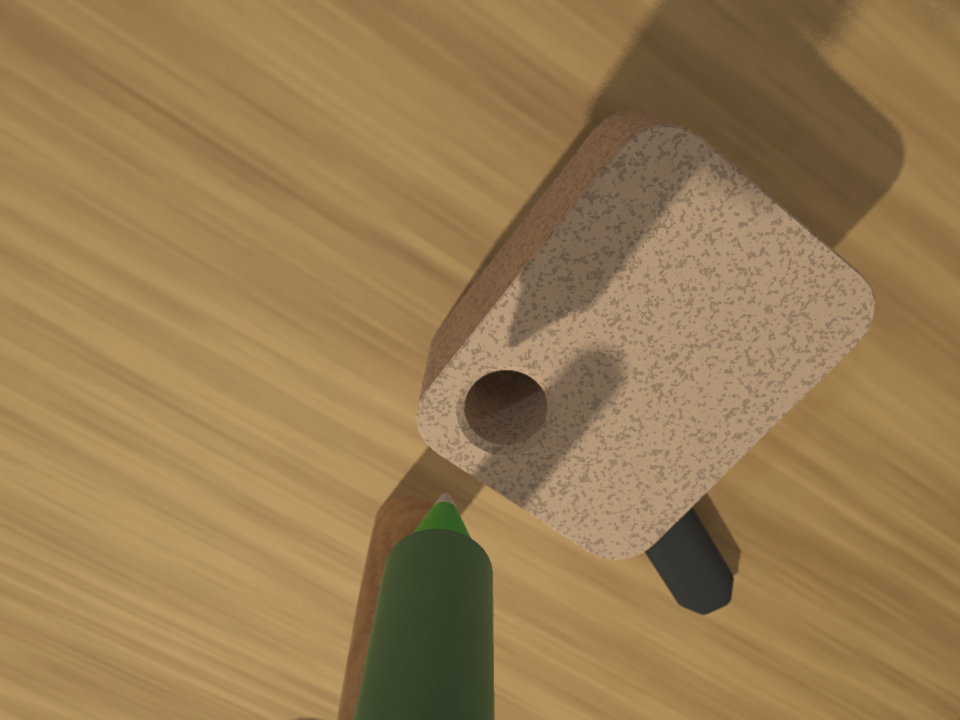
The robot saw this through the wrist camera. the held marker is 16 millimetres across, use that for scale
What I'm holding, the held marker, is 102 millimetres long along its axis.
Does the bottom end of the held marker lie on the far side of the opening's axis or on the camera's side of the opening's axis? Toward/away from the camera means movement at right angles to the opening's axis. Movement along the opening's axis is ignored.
Far side

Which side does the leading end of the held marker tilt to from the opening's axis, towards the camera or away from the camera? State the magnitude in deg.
0.0 degrees
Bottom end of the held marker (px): [445, 497]
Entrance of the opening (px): [506, 411]
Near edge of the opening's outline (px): [507, 372]
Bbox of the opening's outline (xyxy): [464, 372, 548, 448]
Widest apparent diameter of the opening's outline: 84 px
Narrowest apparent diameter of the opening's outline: 75 px
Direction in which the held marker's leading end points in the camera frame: [0.01, -0.38, 0.93]
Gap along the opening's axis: 27 mm
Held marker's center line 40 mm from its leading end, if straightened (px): [428, 676]
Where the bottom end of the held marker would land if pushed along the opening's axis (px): [452, 425]
